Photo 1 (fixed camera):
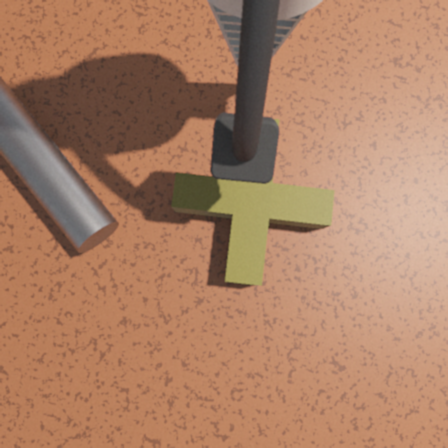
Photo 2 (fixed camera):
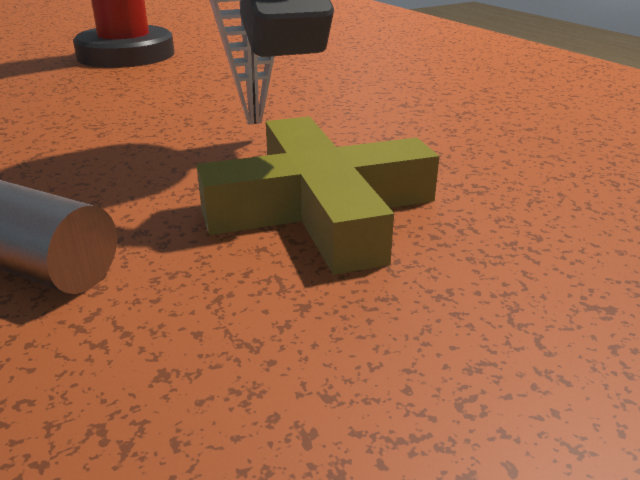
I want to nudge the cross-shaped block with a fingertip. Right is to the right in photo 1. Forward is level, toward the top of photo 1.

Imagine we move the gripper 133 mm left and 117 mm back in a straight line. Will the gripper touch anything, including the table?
Yes
